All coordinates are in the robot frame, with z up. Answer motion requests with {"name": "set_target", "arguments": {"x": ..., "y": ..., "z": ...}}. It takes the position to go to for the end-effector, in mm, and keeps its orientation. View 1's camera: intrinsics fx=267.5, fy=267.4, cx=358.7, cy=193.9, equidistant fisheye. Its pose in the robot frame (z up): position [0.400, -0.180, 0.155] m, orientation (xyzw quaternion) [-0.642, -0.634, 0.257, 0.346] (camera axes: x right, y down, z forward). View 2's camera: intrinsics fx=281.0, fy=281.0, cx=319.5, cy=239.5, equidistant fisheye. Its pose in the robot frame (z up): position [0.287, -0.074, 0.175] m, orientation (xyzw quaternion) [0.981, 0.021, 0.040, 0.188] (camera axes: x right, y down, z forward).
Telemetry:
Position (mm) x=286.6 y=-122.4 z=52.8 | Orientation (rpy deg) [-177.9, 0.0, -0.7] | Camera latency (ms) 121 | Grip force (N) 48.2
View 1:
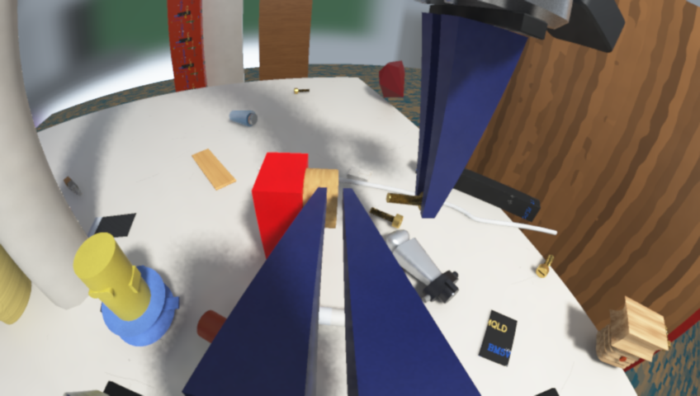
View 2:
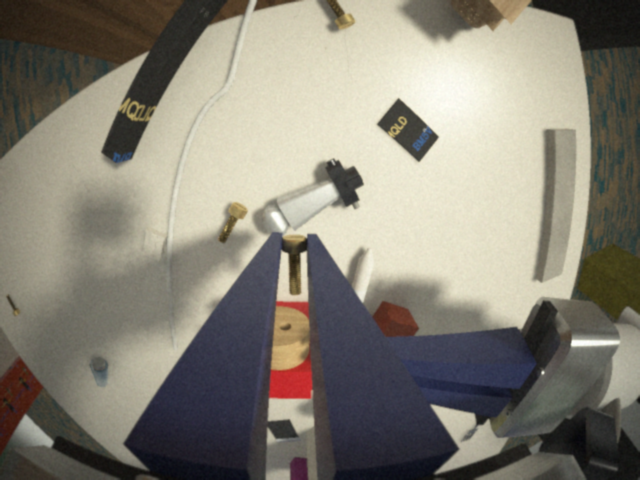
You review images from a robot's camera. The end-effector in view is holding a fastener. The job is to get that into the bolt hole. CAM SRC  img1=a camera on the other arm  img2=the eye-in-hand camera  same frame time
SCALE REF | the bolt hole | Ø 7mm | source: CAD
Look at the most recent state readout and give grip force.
48.2 N
